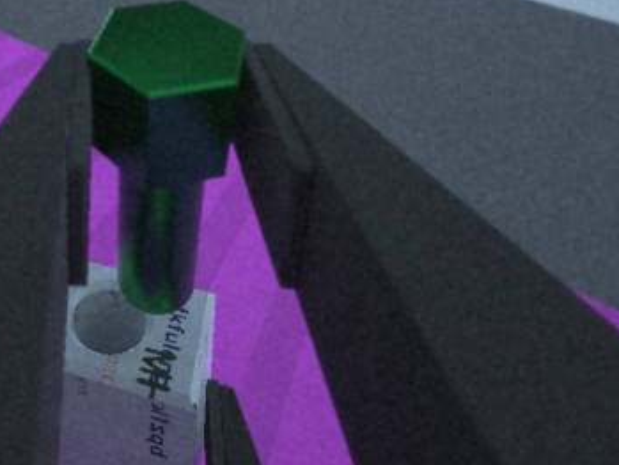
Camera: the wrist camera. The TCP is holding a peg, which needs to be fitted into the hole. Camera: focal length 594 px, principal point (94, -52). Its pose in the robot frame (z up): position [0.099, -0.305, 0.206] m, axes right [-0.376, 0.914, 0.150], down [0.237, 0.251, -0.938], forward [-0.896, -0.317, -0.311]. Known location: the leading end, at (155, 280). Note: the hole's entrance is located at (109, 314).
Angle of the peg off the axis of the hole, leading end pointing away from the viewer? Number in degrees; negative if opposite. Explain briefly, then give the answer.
If it were straight, the peg would be seen about 46° from end-on
It's seen about 33° from end-on
Its tail end leans 46 - 33 = 13° toward the viewer, so its leading end points away from the viewer
Answer: 13
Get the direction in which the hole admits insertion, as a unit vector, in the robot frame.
[0.00, 0.16, -0.99]
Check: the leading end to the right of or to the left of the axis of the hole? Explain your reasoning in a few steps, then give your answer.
Leading end at (155, 280), hole at (109, 314)
Gap along the axis ≈ 10.1 mm
Pushed straight in, it lands at (154, 324)
Its miss has a component of 45.0 px to the right
Scale that way ≈ 5.24 px/mm
Offset = 45.0 / 5.24 = 8.6 mm
Answer: Right
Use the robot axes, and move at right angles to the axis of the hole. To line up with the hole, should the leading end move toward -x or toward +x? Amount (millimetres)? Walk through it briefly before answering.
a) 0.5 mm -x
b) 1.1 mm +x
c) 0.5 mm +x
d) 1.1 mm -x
Move to the right ≈ -8.6 mm, along [-0.30, 0.94, 0.16]
Move away from the viewer ≈ 1.6 mm, along [-0.95, -0.30, -0.05]
x: -8.6 × -0.3 + 1.6 × -0.95 = 1.1 mm
Answer: b
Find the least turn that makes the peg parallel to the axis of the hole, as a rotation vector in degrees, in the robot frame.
[4, -12, -2]
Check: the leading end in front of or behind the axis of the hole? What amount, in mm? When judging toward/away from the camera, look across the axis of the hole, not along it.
In front, 1.6 mm
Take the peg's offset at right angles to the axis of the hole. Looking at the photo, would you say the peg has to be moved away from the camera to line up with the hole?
Yes
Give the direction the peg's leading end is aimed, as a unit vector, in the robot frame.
[-0.21, 0.09, -0.97]
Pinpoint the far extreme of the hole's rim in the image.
(111, 284)
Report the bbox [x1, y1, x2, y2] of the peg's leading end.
[124, 252, 186, 311]
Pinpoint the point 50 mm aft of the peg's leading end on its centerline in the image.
(167, 66)
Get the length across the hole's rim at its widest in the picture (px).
76 px
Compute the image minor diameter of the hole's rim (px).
64 px
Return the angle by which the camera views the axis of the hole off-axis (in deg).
44°
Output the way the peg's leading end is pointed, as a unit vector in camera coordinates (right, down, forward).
[0.01, 0.89, 0.46]
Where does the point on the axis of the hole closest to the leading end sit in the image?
(109, 271)
